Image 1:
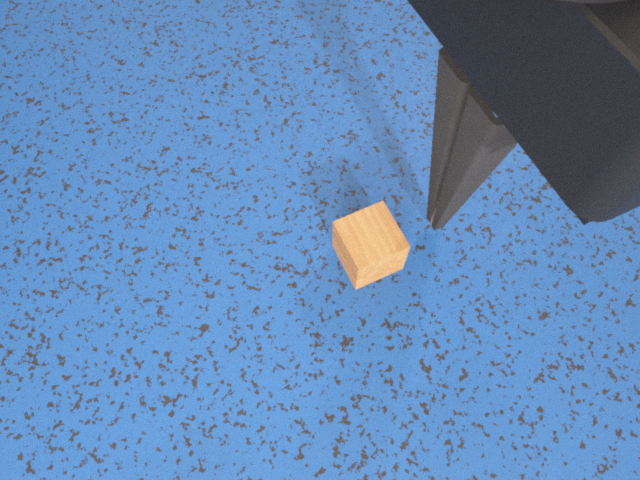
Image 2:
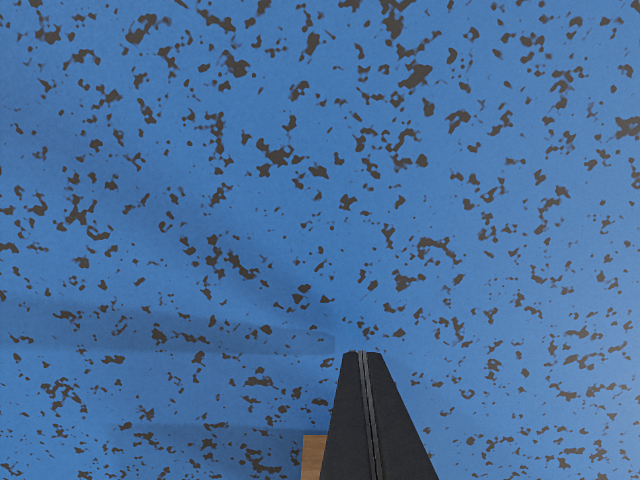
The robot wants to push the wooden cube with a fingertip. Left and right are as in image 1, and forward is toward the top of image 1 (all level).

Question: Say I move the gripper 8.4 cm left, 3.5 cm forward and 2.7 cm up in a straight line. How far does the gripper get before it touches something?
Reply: All the way
